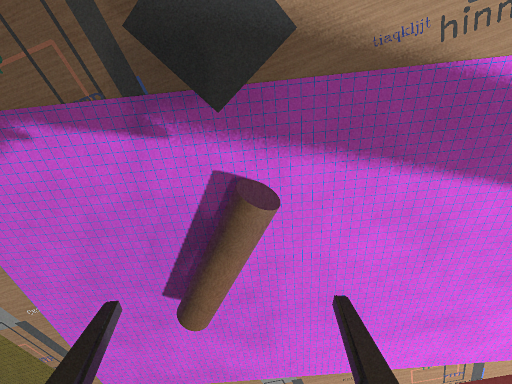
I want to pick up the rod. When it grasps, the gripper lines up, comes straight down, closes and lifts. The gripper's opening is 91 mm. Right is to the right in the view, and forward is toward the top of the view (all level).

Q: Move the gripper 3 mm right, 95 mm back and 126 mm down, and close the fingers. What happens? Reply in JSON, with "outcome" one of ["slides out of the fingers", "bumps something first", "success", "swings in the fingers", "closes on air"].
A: {"outcome": "success"}
